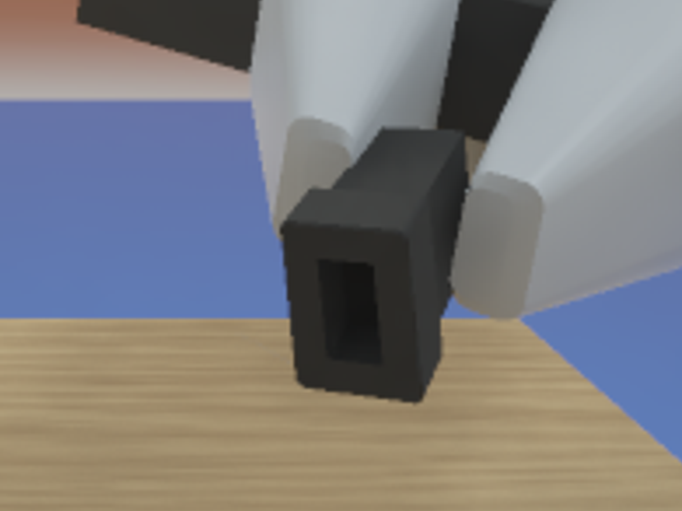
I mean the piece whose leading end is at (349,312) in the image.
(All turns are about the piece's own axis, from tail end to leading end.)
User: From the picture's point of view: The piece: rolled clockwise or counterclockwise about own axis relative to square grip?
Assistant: counterclockwise
